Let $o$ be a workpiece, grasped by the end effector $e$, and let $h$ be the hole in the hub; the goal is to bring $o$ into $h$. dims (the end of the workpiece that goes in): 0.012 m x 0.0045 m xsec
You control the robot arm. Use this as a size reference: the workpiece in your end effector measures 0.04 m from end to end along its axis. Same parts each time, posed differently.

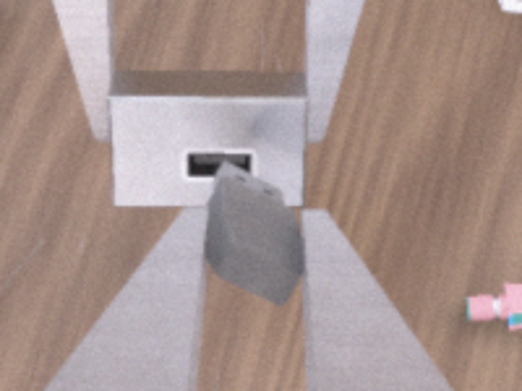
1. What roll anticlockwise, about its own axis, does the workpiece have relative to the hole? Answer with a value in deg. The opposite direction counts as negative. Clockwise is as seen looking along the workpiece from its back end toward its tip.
-28
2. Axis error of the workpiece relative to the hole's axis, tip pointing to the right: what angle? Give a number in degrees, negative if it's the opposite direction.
-2
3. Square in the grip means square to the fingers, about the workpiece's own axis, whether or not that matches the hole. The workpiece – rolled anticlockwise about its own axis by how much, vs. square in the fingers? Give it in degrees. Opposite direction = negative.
-27
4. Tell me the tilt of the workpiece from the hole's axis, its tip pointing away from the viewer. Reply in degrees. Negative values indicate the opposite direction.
5
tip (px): (247, 185)

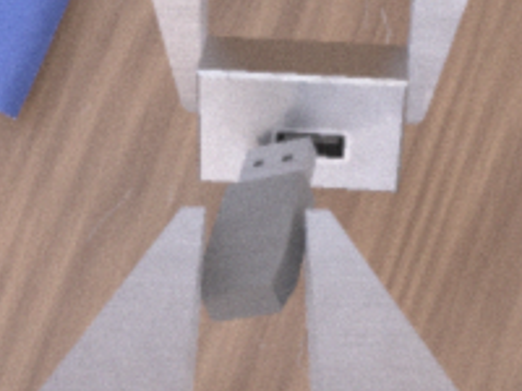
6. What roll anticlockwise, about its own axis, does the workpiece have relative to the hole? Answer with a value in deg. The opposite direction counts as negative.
20
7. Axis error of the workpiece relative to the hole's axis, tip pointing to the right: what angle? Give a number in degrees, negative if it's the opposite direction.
4
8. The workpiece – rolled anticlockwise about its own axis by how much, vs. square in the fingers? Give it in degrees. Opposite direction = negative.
21
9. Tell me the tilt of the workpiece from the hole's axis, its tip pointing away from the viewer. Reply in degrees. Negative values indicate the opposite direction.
-6
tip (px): (282, 152)

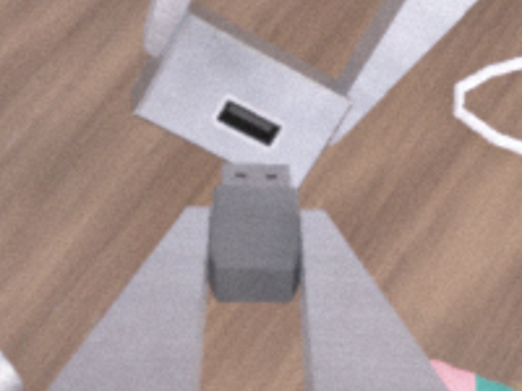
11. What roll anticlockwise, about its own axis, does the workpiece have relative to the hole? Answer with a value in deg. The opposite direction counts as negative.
30
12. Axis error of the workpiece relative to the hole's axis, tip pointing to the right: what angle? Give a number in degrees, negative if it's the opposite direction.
8
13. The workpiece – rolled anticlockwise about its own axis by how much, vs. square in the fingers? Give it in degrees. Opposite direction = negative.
0
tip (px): (256, 174)

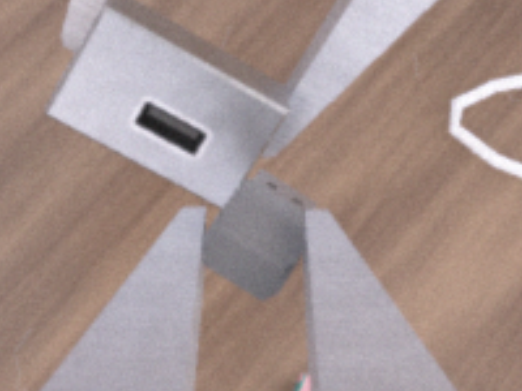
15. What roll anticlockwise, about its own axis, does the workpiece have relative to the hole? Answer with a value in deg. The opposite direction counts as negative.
1
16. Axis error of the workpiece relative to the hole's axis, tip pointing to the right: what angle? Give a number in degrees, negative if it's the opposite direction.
12
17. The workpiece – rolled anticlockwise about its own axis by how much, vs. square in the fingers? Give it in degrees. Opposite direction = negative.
-29
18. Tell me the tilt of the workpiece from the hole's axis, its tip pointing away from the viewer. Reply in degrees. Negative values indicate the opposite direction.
7
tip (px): (283, 195)

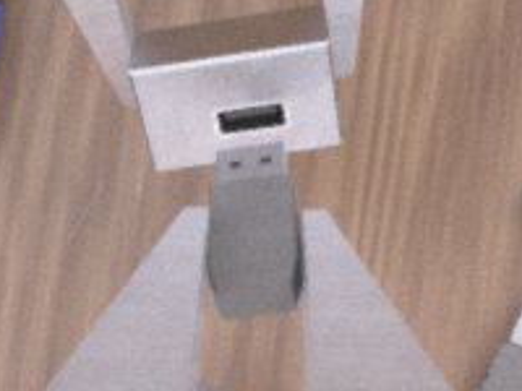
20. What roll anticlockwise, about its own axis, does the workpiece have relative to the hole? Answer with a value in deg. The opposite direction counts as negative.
0
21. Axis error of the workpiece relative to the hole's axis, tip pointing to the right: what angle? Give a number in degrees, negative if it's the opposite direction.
0
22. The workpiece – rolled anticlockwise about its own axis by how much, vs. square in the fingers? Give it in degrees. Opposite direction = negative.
10
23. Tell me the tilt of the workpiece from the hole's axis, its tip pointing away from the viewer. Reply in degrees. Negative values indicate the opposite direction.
0
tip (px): (252, 155)

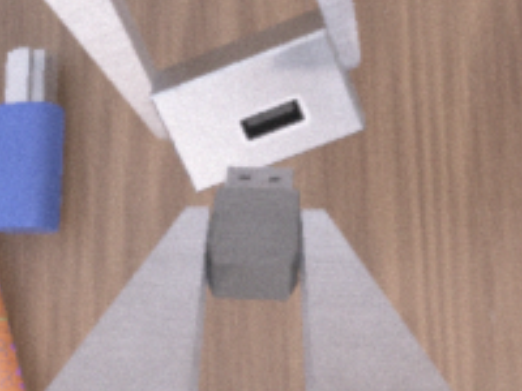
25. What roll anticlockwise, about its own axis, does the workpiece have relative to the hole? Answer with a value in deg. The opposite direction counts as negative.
-24
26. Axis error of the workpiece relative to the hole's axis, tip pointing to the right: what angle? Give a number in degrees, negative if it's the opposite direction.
2
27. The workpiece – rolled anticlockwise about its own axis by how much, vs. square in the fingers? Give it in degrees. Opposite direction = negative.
0
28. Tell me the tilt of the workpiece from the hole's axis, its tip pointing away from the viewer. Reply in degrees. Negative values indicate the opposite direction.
2
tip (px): (260, 178)

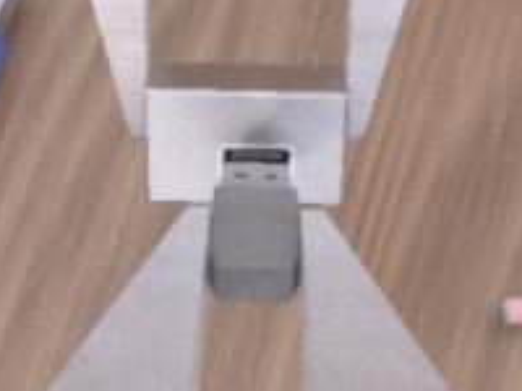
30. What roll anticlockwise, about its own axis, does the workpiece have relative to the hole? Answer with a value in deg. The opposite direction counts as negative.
0
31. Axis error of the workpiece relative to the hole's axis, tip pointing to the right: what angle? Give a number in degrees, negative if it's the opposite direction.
0
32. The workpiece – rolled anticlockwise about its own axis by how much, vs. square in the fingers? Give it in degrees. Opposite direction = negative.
0
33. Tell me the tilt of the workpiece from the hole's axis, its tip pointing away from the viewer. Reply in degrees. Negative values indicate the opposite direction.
0
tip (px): (256, 174)

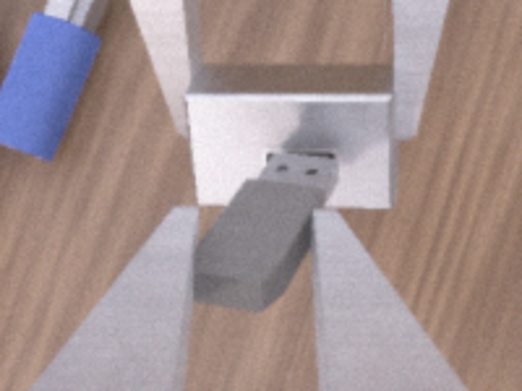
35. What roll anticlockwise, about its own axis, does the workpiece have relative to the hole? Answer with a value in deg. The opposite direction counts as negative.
-2
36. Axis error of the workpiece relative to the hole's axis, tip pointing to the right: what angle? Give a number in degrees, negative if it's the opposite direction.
9
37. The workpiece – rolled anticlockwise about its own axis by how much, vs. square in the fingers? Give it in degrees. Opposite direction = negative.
4
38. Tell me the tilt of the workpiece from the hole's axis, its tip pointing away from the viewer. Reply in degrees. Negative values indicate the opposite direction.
-5
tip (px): (307, 166)
